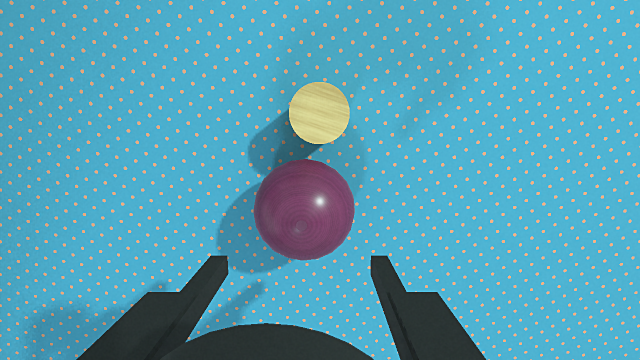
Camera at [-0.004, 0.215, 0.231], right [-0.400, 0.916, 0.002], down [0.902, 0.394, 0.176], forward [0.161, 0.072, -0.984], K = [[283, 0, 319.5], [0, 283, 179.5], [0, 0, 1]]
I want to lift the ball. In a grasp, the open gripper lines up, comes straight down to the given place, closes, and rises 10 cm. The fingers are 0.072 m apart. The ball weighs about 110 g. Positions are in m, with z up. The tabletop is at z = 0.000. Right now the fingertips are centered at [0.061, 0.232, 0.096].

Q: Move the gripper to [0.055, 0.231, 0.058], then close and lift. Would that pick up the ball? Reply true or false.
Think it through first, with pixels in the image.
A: Open fingertips: [248, 226] and [361, 226]
Their height above the table: 0.058 m
Way in: clear.
The fingers overlap it by 0.013 m from their tips.
They meet a corner or a slope.
That's too steep for friction to hold.
Answer: false

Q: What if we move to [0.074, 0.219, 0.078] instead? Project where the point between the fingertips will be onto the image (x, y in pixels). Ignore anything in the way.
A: [272, 258]

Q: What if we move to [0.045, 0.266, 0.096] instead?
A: [372, 259]

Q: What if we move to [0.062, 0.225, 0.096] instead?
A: [285, 259]

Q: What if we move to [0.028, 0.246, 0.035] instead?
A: [341, 190]

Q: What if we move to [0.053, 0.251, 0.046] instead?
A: [334, 229]

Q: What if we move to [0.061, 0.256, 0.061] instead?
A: [337, 251]

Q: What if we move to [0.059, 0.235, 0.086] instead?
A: [306, 252]
